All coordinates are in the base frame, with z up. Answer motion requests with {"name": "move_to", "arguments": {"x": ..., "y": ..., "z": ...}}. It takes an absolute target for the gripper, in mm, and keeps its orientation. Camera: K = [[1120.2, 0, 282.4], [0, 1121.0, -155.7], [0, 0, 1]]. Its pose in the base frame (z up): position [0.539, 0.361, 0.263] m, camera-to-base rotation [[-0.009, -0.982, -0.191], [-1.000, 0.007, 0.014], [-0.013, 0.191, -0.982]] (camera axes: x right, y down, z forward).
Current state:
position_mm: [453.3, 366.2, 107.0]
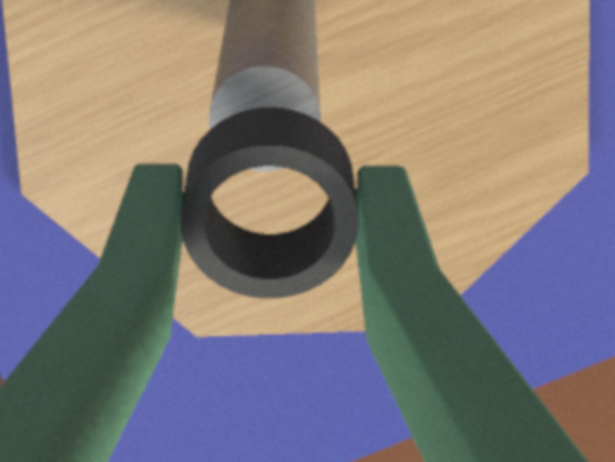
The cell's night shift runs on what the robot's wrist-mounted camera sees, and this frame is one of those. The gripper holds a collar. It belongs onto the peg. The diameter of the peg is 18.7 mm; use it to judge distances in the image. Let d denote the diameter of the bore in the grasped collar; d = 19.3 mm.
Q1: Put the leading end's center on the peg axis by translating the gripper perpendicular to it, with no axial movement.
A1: {"name": "move_to", "arguments": {"x": 457.6, "y": 367.3, "z": 107.0}}
